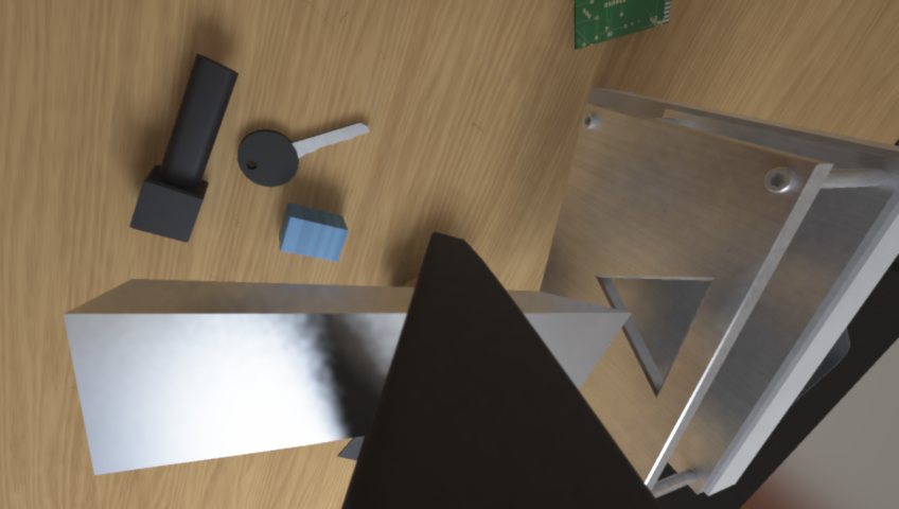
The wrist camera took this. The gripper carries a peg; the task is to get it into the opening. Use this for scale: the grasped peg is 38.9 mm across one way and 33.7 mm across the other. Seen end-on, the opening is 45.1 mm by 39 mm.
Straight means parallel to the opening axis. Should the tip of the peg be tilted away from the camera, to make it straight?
No

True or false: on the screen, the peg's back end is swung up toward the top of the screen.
True

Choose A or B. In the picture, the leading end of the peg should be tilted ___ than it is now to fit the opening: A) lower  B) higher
B

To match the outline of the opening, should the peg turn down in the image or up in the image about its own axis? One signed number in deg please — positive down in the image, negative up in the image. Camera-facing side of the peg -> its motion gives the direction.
-6

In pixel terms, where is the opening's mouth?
[649, 316]

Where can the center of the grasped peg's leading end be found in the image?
[574, 336]

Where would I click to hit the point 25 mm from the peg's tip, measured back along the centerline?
[509, 338]

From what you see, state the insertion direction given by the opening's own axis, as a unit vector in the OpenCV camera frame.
[0.92, -0.09, 0.37]

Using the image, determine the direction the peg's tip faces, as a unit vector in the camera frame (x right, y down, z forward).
[0.89, 0.07, 0.46]

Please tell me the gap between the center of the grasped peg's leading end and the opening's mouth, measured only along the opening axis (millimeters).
31.9 mm
